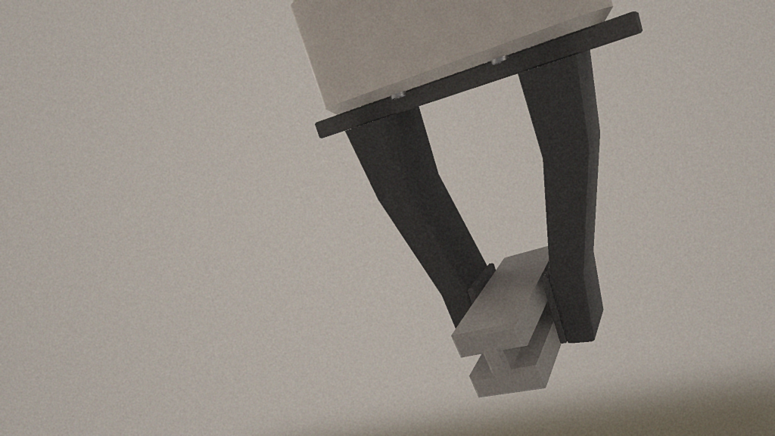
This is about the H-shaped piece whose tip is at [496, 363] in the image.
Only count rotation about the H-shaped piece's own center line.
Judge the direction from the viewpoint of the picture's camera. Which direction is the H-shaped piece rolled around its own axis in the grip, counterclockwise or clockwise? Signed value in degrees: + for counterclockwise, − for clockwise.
5.7
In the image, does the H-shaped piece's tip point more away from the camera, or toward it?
Toward
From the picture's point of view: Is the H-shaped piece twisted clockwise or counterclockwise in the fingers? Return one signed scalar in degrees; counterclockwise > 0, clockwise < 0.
5.7
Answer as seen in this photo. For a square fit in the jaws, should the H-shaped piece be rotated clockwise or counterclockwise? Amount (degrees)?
Clockwise, 5.7°
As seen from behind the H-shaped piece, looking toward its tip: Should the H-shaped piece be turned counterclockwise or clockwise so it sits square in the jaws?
Counterclockwise
